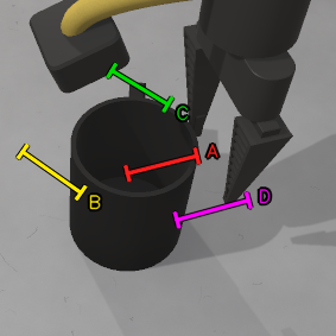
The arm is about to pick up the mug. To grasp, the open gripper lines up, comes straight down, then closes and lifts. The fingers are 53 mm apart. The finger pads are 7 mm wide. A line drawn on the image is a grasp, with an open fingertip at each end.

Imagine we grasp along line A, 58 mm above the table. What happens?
It's held firmly, and lifts cleanly.
